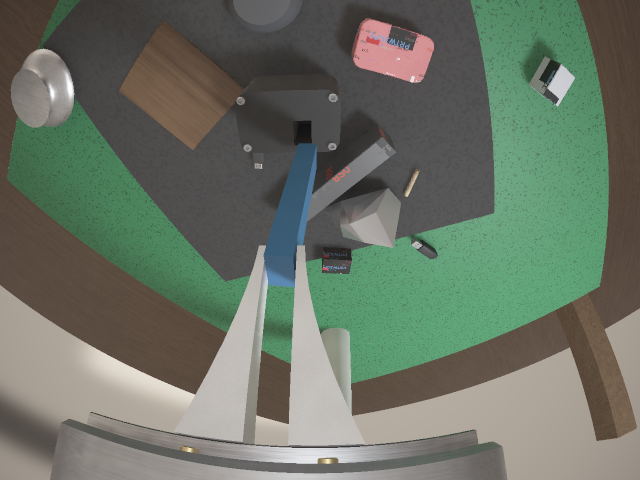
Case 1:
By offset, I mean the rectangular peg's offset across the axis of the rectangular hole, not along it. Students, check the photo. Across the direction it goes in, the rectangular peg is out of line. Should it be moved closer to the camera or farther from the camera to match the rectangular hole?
Closer

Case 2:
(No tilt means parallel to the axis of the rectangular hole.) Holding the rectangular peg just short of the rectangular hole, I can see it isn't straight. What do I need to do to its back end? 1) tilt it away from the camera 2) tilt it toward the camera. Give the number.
1

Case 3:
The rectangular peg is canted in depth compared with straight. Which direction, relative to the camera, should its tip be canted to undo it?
Toward the camera

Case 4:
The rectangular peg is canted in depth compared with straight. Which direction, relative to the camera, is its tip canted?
Away from the camera

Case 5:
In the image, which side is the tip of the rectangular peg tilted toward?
Right

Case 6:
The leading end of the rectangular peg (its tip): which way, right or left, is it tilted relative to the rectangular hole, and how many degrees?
Right, 4°

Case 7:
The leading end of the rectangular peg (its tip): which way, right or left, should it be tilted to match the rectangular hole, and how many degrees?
Left, 4°

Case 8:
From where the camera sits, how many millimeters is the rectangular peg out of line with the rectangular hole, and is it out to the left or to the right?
5.9 mm, to the right
